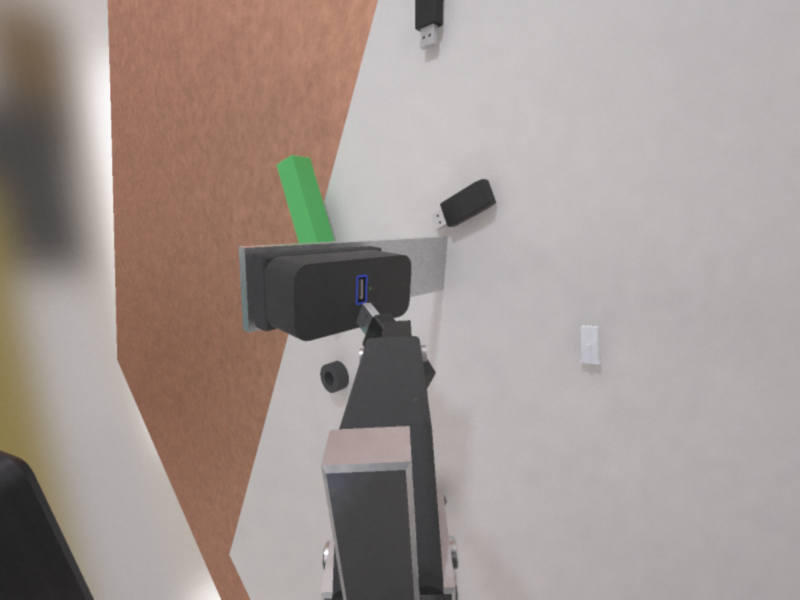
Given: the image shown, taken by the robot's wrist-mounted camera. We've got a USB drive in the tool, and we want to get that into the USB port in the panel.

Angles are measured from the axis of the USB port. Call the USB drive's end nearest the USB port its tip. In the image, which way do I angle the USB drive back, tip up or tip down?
Tip down
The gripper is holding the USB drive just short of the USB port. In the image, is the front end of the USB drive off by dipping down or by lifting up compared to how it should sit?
up
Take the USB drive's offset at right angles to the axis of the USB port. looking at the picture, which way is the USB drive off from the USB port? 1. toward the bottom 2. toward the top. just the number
1
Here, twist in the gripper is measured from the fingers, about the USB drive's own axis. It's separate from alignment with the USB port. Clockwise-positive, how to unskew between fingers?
-12.0°
